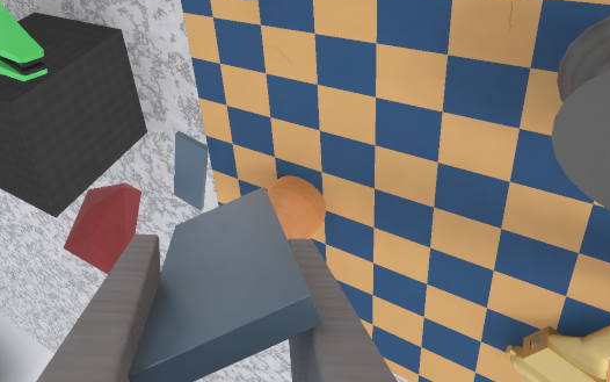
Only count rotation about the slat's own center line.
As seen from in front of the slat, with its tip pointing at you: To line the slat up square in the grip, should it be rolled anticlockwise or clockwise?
anticlockwise
